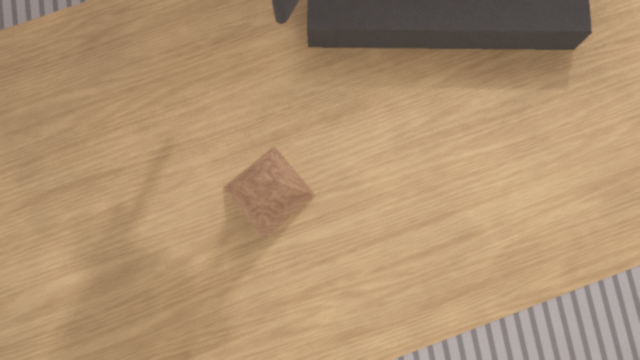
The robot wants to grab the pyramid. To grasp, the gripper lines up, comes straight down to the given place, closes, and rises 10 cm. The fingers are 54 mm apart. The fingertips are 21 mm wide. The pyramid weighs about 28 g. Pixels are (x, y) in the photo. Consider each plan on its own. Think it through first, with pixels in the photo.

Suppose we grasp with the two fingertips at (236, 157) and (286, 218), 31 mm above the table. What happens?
Way in: clear.
The fingers overlap it by 27 mm from their tips.
Width at the pads: 23 mm
Once gripped, the pads press on it about 20° from head-on.
Weight: about 28 g
Center of mass: (267, 188), 2 mm horizontally from the middle of where it's gripped
The pads can hold that.
Answer: It's held firmly, and lifts cleanly.

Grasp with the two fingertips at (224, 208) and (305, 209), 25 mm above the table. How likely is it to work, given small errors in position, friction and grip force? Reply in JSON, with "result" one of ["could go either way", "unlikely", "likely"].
Way in: clear.
The fingers overlap it by 26 mm from their tips.
They meet a corner or a slope.
That's too steep for friction to hold.
Answer: {"result": "unlikely"}

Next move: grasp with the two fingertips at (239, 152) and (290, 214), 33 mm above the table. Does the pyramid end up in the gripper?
Way in: clear.
The fingers overlap it by 24 mm from their tips.
Width at the pads: 20 mm
Once gripped, the pads press on it about 20° from head-on.
Weight: about 28 g
Center of mass: (267, 188), 0 mm horizontally from the middle of where it's gripped
The pads can hold that.
Answer: Yes.

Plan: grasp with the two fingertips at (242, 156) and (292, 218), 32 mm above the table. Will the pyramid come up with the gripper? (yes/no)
Way in: clear.
The fingers overlap it by 26 mm from their tips.
Width at the pads: 22 mm
Once gripped, the pads press on it about 20° from head-on.
Weight: about 28 g
Center of mass: (267, 188), 0 mm horizontally from the middle of where it's gripped
The pads can hold that.
Answer: yes

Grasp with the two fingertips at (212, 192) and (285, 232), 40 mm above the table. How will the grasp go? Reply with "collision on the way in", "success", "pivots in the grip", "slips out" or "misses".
Way in: clear.
Between the pads: nothing. They close 1 mm to the side of it.
Answer: misses

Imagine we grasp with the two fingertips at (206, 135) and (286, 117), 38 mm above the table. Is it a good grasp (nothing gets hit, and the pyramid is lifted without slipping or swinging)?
Way in: clear.
Between the pads: nothing. They close 17 mm to the side of it.
Answer: No.
